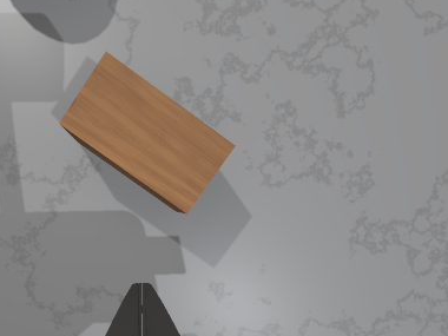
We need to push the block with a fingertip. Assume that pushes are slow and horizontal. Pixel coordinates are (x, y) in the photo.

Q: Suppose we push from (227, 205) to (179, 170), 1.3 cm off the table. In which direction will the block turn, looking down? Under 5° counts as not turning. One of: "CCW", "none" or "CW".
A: none

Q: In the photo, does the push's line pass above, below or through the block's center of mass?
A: Through it

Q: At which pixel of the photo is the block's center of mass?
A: (146, 144)

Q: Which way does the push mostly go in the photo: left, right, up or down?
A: left
